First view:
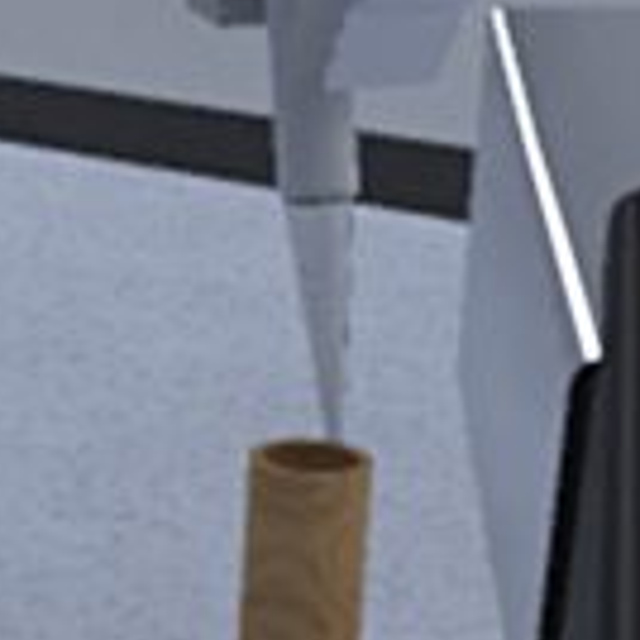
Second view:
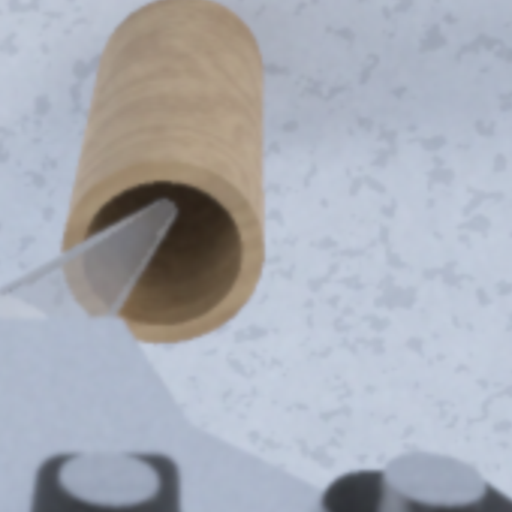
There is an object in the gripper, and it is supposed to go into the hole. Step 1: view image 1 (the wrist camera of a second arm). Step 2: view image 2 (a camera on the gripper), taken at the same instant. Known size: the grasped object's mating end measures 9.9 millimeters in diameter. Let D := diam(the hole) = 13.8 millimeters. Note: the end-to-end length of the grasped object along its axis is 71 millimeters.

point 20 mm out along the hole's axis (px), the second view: (150, 365)
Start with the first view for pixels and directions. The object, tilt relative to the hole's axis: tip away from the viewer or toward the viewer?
toward
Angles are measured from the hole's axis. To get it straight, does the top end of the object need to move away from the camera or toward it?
Toward
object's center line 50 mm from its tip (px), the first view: (312, 94)
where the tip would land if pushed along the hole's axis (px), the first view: (335, 452)
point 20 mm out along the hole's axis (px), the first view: (319, 318)
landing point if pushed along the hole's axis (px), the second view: (165, 208)
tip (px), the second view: (165, 210)
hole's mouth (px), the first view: (310, 457)
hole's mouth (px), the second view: (161, 255)
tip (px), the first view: (335, 449)
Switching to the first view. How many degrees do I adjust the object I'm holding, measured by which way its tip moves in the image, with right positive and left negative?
-7°
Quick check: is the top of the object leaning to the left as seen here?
Yes.
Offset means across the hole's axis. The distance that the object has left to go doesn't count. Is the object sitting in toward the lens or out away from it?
out
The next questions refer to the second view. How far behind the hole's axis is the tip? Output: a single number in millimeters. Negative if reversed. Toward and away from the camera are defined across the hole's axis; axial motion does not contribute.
-4.4
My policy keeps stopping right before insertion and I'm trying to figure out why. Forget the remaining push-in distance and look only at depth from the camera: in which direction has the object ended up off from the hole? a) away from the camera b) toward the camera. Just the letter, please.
b
